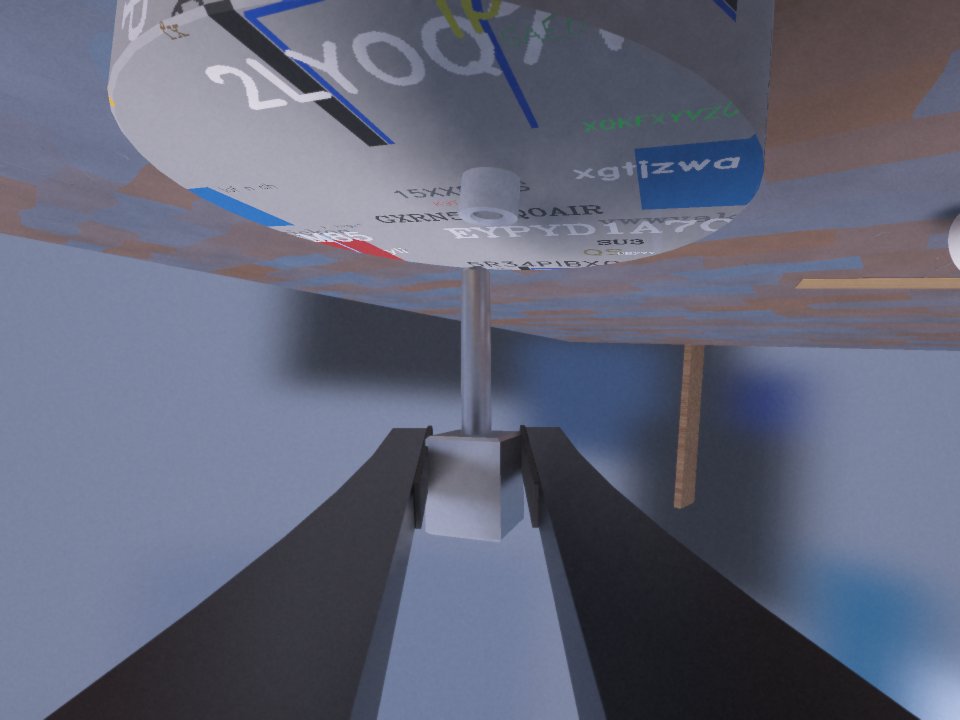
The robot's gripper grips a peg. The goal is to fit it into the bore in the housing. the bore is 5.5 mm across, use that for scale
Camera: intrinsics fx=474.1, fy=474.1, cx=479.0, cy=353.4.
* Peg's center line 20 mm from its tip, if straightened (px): [465, 390]
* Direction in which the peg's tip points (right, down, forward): [-0.01, -1.00, 0.07]
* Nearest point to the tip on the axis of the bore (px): [482, 278]
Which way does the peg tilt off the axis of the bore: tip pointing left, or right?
Left
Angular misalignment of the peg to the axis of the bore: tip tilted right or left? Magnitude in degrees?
5.1° left
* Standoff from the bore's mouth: 0.0111 m
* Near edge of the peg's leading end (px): [475, 266]
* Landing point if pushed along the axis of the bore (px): [480, 203]
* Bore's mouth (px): [487, 217]
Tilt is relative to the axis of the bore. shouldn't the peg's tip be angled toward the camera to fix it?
yes
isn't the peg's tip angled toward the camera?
no
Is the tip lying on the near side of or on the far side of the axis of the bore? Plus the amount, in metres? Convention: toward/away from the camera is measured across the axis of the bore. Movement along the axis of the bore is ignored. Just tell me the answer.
0.0068 m to the near side
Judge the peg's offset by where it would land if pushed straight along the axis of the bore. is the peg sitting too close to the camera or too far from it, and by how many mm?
too close to the camera, 6.8 mm
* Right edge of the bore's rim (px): [503, 218]
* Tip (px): [475, 269]
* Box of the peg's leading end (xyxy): [464, 266, 486, 272]
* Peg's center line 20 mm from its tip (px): [476, 390]
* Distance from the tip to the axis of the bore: 0.0070 m
